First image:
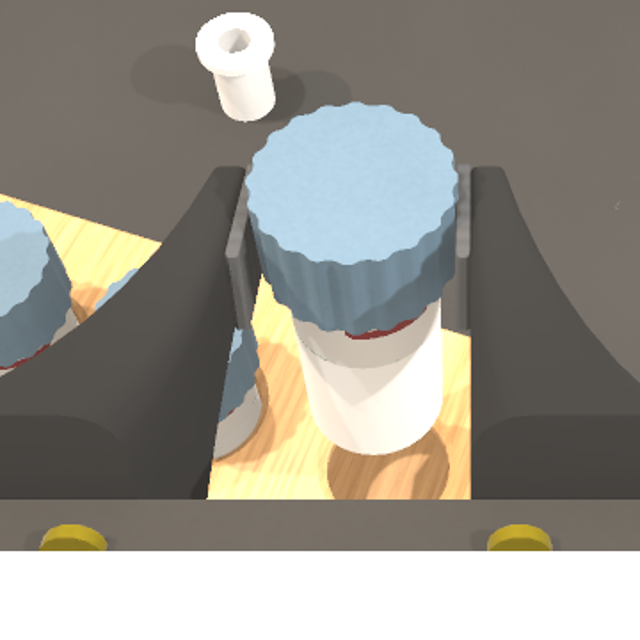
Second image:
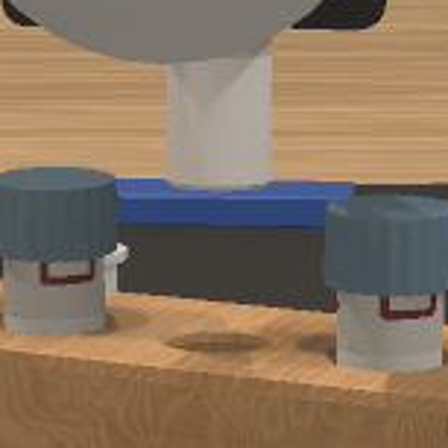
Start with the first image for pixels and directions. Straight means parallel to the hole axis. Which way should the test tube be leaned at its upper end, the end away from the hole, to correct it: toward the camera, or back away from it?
Toward the camera
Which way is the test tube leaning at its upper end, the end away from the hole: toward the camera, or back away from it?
Back away from it
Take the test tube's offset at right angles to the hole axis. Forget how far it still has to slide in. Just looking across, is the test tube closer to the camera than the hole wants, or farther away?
closer
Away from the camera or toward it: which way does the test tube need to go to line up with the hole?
away
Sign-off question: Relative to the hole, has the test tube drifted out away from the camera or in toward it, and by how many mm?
In toward the camera, 2.0 mm
